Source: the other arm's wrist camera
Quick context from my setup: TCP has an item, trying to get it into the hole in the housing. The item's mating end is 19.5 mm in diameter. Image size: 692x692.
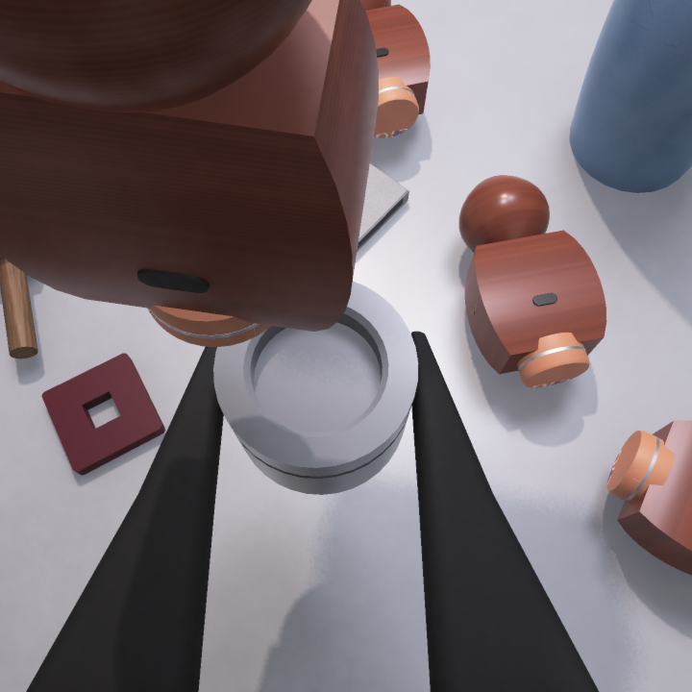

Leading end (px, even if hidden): (219, 279)
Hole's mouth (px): (316, 366)
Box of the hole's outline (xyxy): [249, 305, 382, 430]
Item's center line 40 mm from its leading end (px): (152, 42)
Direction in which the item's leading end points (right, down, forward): [-0.05, 0.36, 0.93]
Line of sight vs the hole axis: 20°
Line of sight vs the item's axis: 28°
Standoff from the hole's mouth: 27.8 mm
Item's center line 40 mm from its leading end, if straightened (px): (128, 38)
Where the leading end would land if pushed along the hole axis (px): (247, 356)

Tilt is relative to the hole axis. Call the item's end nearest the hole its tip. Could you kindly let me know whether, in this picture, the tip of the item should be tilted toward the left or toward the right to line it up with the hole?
The tip should be tilted toward the right.

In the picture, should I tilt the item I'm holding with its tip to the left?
No

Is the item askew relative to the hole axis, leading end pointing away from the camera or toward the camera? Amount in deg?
Away, 1°

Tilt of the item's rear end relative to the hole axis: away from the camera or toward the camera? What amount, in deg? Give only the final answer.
Toward, 1°

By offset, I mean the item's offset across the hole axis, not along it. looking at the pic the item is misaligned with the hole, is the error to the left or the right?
to the left

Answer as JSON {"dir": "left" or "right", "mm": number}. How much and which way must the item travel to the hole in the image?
{"dir": "right", "mm": 10.6}

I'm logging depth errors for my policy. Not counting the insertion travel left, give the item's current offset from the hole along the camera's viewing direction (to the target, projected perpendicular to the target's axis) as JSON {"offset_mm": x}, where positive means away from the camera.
{"offset_mm": 4.7}
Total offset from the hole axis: 11.6 mm
